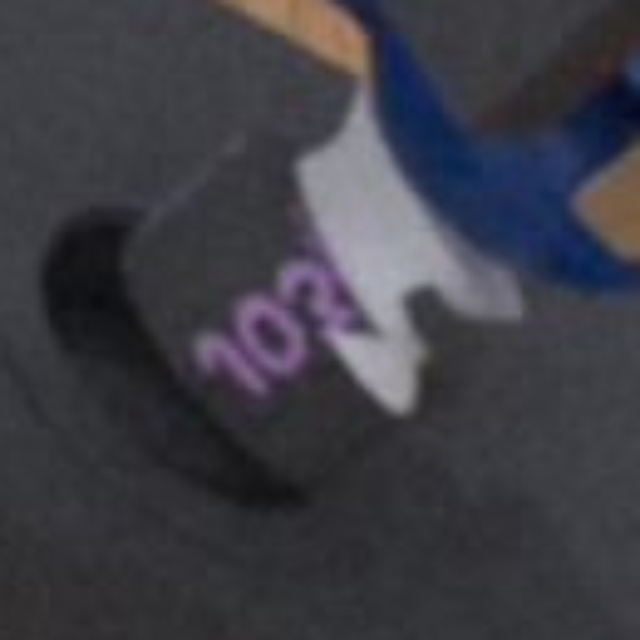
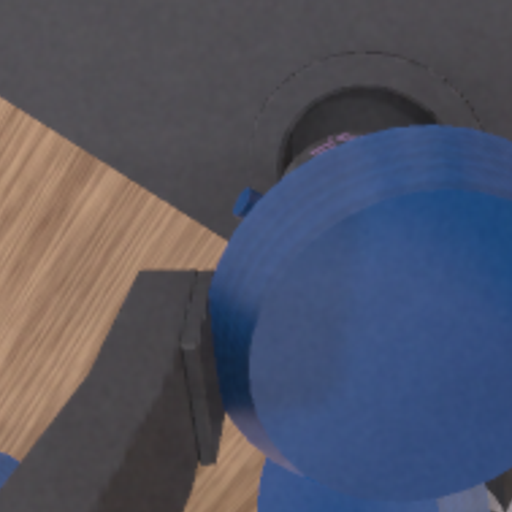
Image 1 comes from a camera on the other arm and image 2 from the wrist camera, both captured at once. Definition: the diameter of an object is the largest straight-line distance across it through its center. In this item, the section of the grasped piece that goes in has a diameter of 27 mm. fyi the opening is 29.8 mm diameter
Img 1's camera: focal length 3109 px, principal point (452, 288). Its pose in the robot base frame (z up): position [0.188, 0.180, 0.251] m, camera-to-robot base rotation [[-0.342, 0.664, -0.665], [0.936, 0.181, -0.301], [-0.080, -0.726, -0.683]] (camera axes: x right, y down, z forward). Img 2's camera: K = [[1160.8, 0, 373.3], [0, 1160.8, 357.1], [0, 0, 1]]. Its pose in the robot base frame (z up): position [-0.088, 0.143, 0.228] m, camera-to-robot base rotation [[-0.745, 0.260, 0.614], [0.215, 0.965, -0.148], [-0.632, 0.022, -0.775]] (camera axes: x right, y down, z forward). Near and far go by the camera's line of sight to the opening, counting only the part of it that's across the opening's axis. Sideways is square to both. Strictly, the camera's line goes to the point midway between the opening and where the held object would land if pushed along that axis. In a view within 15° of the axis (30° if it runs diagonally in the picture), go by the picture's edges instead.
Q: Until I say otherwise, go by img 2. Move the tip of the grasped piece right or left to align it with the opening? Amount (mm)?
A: 1.7 mm right
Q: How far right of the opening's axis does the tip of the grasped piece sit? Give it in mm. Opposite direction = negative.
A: -1.7
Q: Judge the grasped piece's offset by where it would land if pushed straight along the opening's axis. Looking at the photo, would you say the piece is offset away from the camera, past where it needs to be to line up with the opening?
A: Yes
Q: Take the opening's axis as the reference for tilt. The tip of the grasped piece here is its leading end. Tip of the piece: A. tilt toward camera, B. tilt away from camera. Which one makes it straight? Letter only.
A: A
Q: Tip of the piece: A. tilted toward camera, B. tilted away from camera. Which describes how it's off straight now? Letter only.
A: B
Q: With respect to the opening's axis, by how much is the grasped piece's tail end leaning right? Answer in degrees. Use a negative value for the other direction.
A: 16.1
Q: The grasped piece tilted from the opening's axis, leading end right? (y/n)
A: no
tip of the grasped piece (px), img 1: (230, 367)
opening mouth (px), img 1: (197, 355)
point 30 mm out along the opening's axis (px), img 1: (425, 124)
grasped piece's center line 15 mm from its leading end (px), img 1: (367, 252)
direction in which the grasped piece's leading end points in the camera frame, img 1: [-0.75, 0.63, 0.20]
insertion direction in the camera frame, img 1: [-0.64, 0.62, 0.47]
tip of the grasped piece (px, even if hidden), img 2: (350, 203)
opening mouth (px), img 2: (367, 173)
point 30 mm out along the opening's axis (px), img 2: (350, 254)
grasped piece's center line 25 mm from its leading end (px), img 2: (382, 266)
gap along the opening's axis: 3.8 mm
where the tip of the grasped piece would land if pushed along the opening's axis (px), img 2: (353, 194)
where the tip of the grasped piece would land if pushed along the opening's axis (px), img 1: (201, 396)
